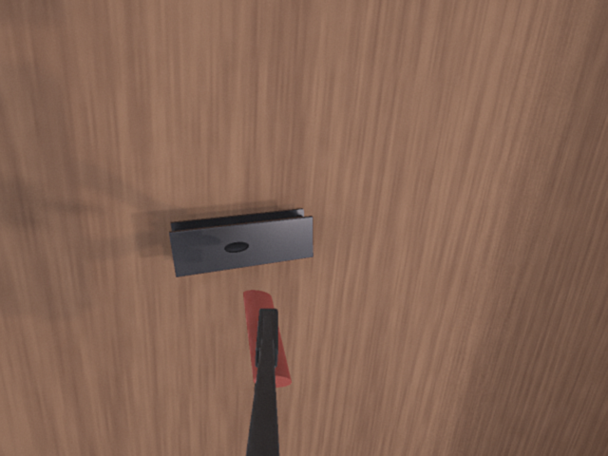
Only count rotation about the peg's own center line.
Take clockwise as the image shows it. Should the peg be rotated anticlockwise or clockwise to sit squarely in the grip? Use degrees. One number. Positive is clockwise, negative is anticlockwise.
-15
